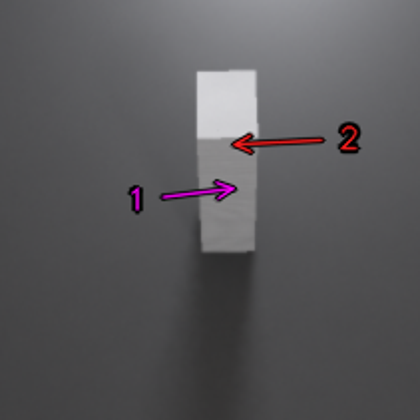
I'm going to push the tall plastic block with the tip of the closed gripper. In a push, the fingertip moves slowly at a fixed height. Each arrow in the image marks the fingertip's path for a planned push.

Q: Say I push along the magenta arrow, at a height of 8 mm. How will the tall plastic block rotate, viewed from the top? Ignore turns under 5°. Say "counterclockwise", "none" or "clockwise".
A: clockwise

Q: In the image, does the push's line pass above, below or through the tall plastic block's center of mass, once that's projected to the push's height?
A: Above it

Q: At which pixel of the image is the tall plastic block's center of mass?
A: (227, 166)

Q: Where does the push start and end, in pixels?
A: From (163, 197) to (232, 188)
